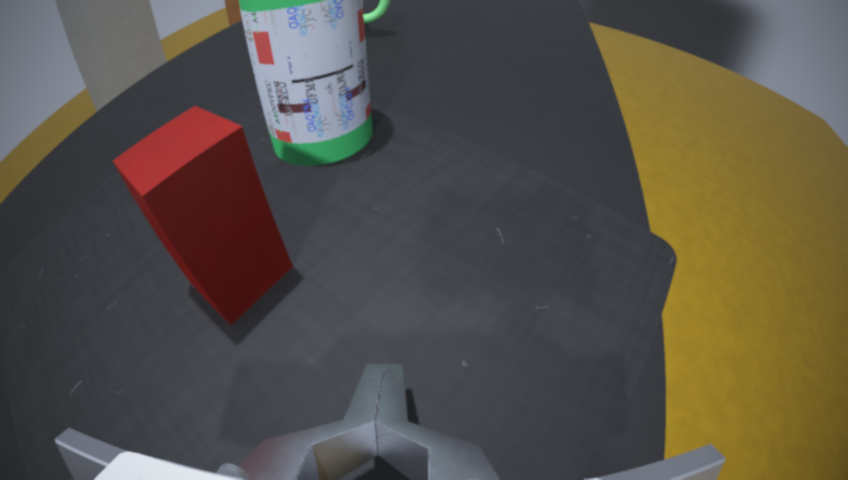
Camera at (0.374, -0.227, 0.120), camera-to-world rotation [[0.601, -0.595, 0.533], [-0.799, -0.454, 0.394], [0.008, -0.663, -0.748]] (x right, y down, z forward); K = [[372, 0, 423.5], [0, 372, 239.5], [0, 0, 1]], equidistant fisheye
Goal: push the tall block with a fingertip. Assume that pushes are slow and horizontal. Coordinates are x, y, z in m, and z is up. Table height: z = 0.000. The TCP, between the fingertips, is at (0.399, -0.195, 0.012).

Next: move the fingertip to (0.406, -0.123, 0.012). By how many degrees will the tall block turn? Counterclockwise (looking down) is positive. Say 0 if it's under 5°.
18
